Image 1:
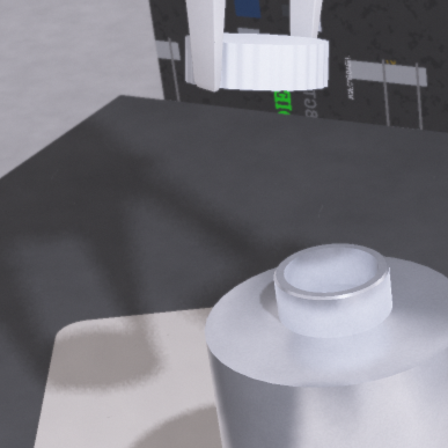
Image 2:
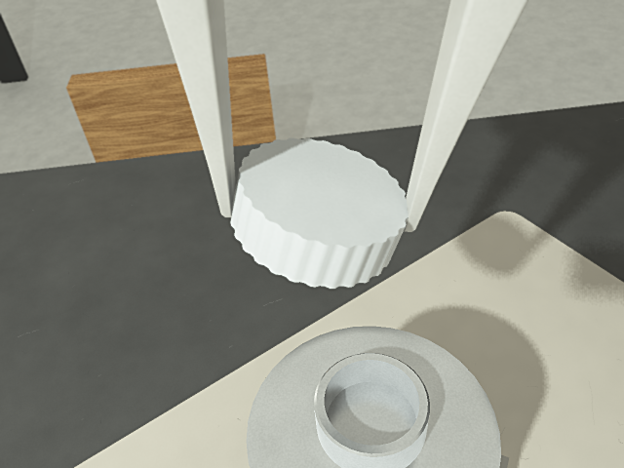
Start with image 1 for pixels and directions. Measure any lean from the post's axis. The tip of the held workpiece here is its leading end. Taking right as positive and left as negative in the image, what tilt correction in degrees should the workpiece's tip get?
8°
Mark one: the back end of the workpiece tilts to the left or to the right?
right
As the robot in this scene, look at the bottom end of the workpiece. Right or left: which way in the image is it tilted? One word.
left
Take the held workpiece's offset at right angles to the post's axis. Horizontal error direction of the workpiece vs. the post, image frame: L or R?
L
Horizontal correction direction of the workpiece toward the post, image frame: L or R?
R
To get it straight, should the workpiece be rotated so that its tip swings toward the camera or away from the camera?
Away from the camera
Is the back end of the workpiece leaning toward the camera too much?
No
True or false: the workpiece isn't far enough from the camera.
True
